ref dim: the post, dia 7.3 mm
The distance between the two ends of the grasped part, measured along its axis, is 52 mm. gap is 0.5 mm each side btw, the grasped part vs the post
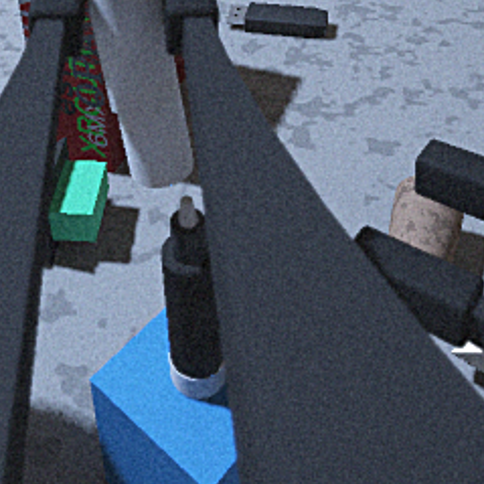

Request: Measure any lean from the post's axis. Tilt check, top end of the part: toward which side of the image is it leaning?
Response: Left
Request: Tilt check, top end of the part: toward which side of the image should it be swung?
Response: Right
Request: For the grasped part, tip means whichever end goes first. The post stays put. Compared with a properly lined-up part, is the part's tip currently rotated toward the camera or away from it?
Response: The tip is rotated 5° toward the camera.
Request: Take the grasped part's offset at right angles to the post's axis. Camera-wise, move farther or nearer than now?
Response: Nearer
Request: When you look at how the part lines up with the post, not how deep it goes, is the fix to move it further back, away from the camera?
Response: No
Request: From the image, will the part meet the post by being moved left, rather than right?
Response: No
